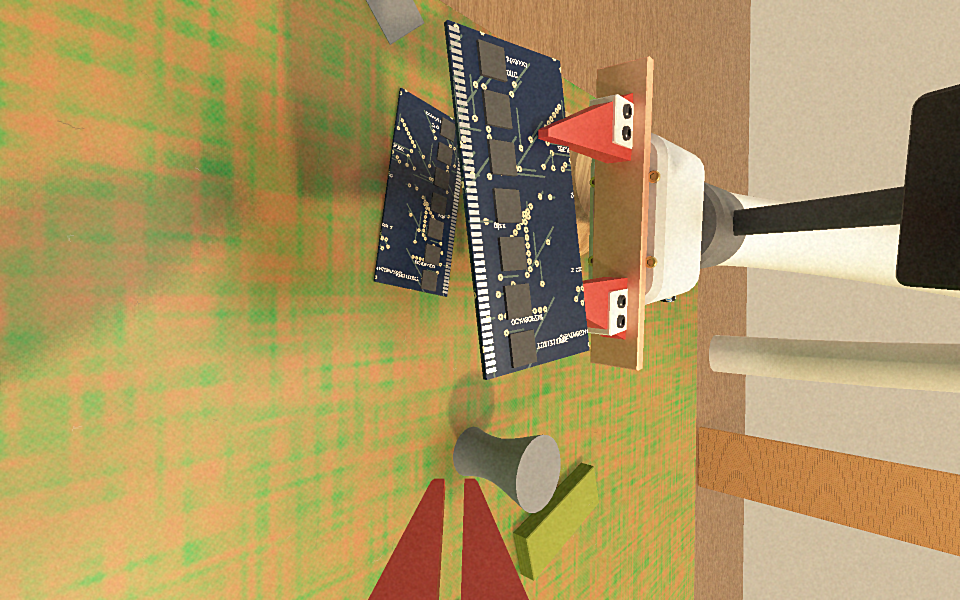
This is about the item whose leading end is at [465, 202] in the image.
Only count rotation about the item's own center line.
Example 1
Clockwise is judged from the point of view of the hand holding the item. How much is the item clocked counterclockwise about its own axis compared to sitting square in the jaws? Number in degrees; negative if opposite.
-8
